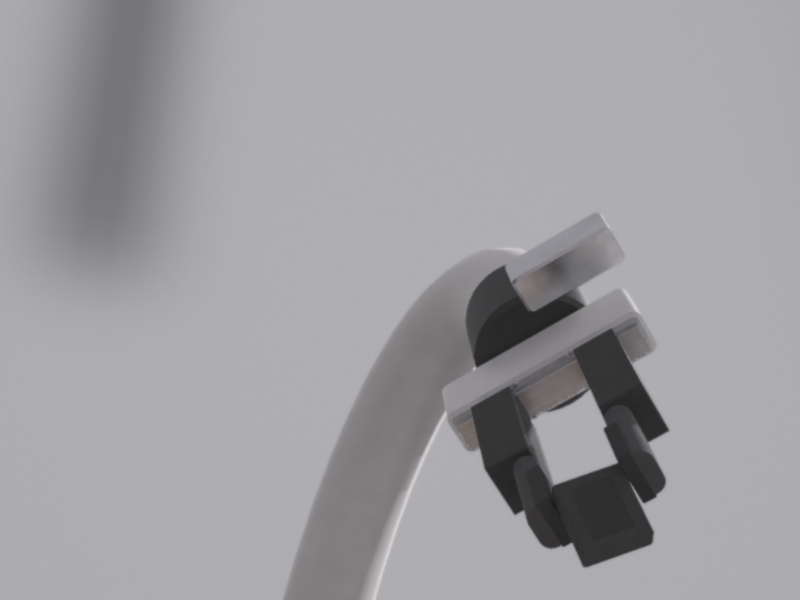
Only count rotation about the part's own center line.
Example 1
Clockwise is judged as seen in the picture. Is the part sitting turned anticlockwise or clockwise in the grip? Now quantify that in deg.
clockwise, 18°
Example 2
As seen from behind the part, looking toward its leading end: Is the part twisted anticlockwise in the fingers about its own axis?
yes
